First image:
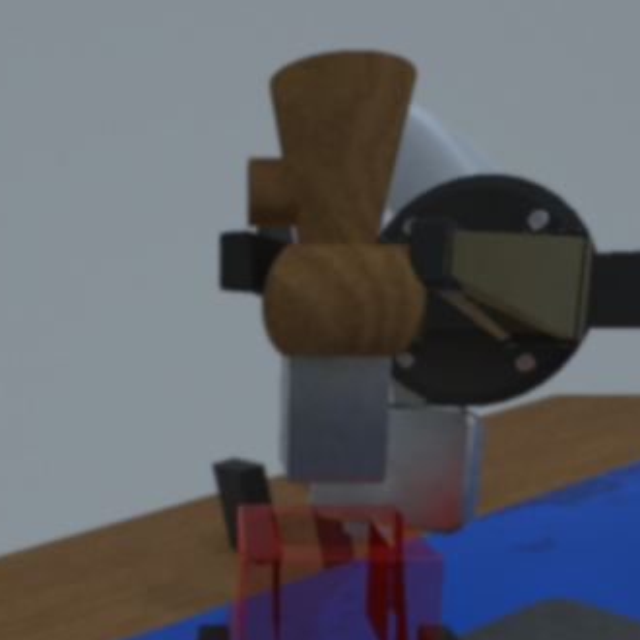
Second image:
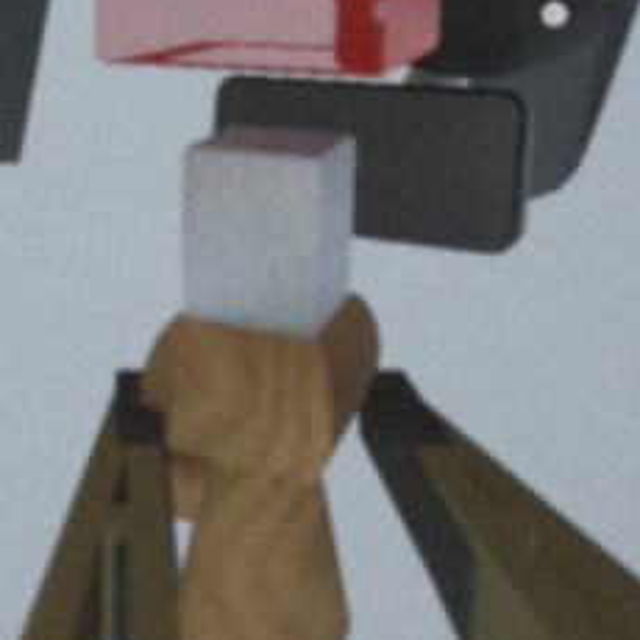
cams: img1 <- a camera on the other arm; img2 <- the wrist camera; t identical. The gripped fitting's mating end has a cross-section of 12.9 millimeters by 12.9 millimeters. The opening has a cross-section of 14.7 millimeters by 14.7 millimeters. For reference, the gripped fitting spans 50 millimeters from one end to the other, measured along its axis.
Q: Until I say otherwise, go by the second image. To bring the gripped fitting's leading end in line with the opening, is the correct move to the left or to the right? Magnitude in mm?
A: 0.2 mm right
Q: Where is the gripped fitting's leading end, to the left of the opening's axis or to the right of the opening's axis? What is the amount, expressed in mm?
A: 0.2 mm left
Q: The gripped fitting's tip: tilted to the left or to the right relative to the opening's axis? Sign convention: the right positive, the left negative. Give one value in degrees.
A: -0.1
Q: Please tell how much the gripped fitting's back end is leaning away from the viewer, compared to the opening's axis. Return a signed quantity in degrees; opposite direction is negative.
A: +0.2
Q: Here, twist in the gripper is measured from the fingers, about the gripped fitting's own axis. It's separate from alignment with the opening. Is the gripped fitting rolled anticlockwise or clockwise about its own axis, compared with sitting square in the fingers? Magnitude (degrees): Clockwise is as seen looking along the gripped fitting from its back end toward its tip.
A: 26.8° anticlockwise
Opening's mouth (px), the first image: [328, 527]
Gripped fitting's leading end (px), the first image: [328, 472]
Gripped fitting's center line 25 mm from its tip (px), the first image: [334, 289]
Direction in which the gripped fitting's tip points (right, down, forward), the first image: [0.00, 0.98, 0.20]
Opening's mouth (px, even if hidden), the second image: [276, 56]
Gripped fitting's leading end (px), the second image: [271, 140]
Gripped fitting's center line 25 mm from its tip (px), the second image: [265, 385]
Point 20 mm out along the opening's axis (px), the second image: [270, 260]
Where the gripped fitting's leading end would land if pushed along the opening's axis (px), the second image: [273, 56]
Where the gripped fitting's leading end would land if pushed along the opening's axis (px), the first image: [327, 527]
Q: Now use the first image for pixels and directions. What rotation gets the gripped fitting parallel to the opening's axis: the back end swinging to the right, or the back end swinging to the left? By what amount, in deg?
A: 0.1° left
